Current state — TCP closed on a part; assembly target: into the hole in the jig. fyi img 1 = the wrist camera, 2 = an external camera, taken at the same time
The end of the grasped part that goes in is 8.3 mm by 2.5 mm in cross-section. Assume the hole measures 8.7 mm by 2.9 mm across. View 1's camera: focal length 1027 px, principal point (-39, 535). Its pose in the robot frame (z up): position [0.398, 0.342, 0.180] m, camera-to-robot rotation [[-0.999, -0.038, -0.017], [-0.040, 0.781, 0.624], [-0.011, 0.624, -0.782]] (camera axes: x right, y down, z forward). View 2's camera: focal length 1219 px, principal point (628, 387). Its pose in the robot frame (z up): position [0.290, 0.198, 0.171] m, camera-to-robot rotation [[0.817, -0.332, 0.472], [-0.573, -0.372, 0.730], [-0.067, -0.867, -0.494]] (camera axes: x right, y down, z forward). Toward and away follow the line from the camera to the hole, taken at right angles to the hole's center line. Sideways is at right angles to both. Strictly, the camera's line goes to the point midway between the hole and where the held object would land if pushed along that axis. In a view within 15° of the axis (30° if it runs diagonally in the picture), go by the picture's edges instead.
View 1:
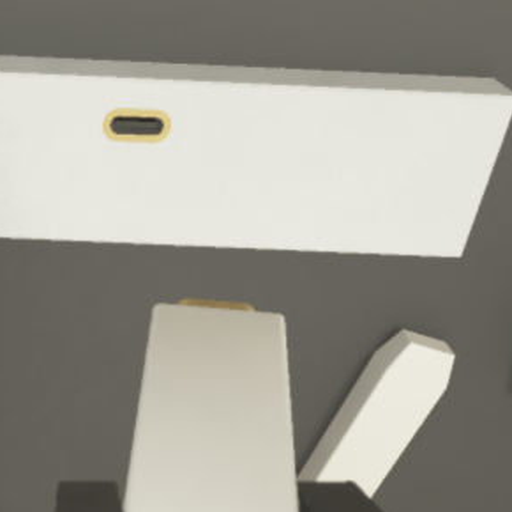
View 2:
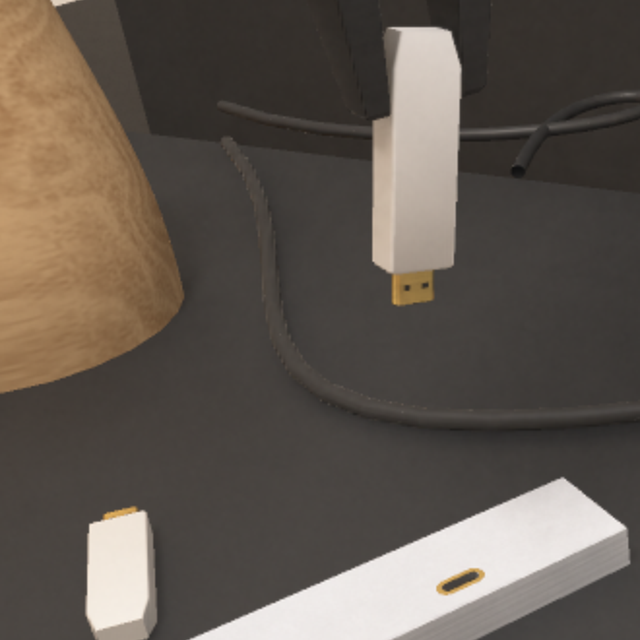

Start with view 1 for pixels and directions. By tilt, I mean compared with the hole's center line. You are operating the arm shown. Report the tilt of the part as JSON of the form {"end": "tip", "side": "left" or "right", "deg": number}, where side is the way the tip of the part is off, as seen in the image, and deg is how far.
{"end": "tip", "side": "right", "deg": 10}
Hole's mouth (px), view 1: (136, 125)
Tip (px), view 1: (214, 310)
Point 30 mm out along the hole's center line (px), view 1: (163, 194)
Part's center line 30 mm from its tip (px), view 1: (208, 464)
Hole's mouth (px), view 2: (460, 581)
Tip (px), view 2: (412, 301)
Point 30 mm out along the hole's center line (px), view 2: (440, 463)
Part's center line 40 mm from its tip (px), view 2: (417, 82)
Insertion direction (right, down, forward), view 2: [0.07, 0.87, 0.49]
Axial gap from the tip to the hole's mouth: 66.1 mm
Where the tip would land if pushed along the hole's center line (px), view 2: (460, 583)
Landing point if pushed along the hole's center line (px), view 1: (139, 121)
